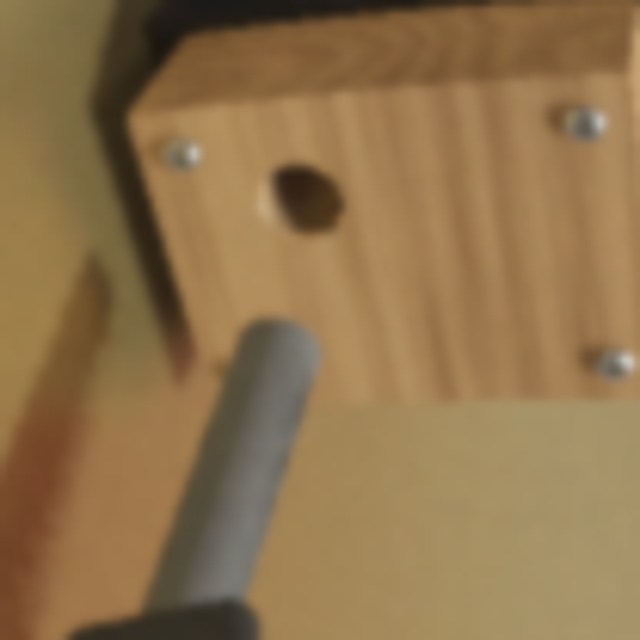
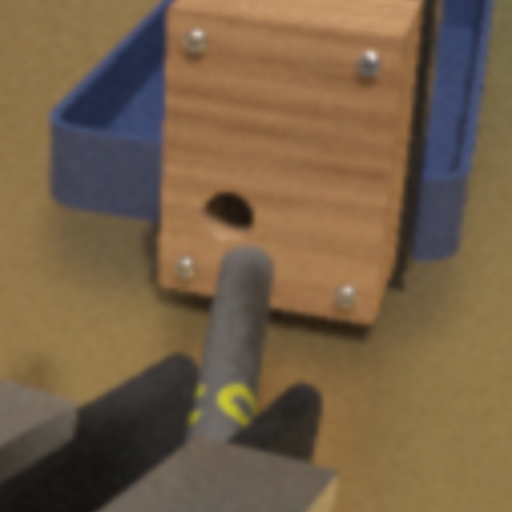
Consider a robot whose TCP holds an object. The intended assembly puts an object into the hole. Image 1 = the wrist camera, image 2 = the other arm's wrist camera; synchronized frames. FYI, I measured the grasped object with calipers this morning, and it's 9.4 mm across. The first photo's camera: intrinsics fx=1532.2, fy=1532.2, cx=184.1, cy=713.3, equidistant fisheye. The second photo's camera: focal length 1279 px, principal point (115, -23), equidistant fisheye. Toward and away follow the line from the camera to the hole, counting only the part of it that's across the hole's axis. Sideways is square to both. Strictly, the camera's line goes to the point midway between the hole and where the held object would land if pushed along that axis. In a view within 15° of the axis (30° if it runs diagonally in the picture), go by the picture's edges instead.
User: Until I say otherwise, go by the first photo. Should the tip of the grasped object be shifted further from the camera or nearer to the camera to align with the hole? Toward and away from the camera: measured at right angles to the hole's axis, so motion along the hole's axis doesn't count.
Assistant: Nearer
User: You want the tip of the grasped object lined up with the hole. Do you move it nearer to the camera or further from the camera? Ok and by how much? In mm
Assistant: Nearer, 7 mm
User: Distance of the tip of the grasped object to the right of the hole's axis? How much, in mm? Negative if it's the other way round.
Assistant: 5
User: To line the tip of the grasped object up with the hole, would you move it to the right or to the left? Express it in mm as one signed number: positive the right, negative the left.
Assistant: -5
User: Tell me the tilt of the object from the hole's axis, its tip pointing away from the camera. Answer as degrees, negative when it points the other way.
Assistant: -10
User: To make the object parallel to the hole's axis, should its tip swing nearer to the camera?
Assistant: No
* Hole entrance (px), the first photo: (300, 201)
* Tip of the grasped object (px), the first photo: (280, 347)
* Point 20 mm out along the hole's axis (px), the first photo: (257, 289)
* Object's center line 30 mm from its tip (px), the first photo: (208, 560)
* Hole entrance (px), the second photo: (228, 216)
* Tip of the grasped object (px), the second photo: (247, 268)
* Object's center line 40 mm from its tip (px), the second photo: (223, 408)
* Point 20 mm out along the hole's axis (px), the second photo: (196, 264)
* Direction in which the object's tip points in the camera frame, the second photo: [0.17, -0.32, 0.93]
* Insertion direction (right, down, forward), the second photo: [0.36, -0.26, 0.90]
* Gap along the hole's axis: 18 mm
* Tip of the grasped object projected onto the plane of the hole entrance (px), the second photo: (273, 223)
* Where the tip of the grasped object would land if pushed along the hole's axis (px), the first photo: (316, 264)
